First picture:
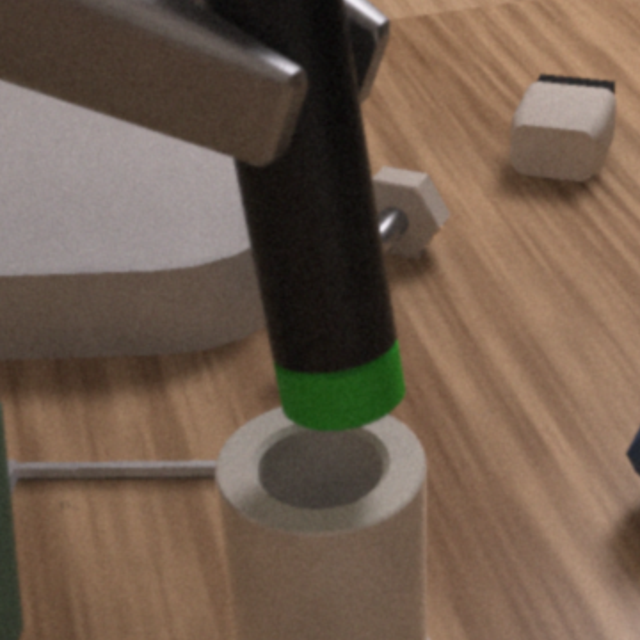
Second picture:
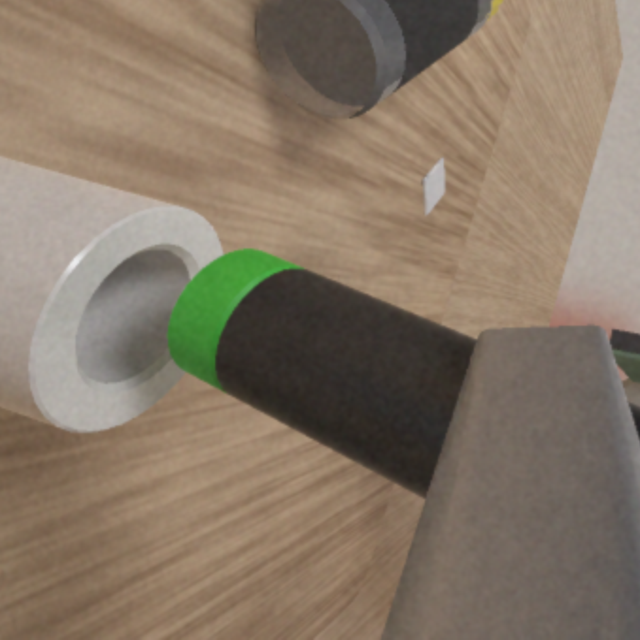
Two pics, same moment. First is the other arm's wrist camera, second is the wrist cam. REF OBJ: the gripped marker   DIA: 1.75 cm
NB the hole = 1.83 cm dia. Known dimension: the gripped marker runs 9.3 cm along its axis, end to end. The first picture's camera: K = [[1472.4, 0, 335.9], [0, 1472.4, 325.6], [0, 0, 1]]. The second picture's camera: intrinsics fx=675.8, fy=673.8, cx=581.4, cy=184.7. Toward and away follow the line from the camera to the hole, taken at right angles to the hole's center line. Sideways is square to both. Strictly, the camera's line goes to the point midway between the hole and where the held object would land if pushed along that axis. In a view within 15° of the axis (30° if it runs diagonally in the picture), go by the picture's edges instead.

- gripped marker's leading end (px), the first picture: [344, 404]
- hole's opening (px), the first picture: [320, 462]
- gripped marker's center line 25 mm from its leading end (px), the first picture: [315, 239]
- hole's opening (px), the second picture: [144, 317]
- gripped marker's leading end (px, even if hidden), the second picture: [225, 309]
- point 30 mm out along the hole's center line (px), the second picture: [347, 380]
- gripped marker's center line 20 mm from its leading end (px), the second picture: [340, 363]
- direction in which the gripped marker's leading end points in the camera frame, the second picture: [-0.89, -0.26, 0.36]
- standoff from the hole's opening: 10.3 mm
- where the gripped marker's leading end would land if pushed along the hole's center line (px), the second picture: [159, 289]
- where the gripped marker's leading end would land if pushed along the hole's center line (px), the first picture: [347, 461]
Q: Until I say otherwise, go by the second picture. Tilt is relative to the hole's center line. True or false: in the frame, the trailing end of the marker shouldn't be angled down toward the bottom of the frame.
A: True
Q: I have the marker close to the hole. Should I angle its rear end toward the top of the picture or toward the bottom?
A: Top
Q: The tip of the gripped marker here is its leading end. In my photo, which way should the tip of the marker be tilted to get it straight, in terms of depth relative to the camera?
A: Toward the camera
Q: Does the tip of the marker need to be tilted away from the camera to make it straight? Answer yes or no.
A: no
